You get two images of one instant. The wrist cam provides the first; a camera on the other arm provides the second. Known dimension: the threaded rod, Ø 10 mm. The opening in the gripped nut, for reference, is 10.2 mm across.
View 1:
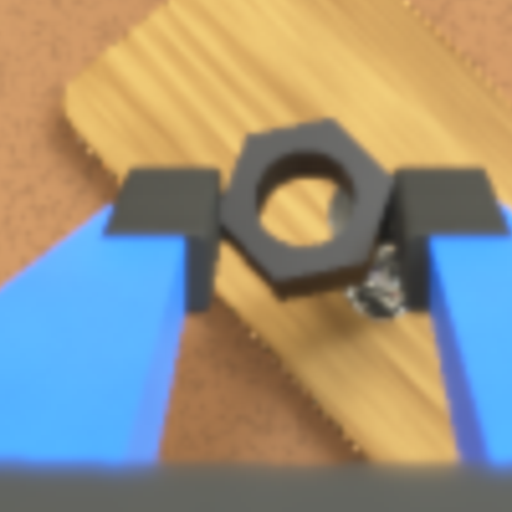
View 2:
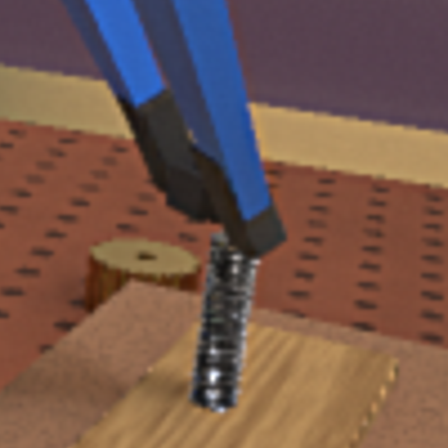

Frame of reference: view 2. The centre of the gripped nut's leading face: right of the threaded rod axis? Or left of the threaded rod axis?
left
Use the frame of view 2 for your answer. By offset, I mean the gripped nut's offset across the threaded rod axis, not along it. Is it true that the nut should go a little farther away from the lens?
No
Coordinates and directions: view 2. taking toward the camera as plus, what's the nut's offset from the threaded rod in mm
-4.1 mm
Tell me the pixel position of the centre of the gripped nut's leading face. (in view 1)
(309, 223)
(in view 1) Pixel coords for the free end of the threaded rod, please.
(372, 210)
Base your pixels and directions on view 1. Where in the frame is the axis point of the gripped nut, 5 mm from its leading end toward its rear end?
(306, 208)
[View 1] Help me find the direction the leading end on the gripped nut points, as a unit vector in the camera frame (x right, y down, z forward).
[0.05, 0.47, 0.88]
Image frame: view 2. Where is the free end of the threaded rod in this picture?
(235, 238)
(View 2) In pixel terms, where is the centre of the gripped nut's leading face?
(210, 210)
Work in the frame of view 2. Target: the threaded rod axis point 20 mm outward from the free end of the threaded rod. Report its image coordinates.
(250, 138)
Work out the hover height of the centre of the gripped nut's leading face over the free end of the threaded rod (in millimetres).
3.6
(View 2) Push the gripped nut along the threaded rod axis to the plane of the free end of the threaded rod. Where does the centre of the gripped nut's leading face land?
(207, 228)
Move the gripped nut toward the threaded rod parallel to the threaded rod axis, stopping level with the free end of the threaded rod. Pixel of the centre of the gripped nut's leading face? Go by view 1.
(311, 232)
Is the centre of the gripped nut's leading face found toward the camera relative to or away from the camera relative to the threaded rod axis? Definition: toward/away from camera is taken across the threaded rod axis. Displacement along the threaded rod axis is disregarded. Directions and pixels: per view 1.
toward
